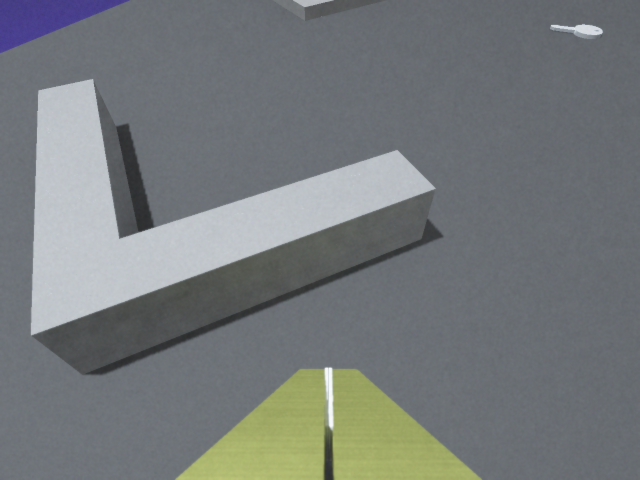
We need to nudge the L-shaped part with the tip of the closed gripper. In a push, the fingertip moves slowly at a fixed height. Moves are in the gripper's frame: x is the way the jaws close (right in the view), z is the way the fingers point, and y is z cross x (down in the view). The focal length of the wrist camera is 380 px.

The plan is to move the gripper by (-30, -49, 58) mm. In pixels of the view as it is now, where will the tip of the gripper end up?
(260, 213)

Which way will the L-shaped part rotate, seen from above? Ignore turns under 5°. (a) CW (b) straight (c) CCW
c
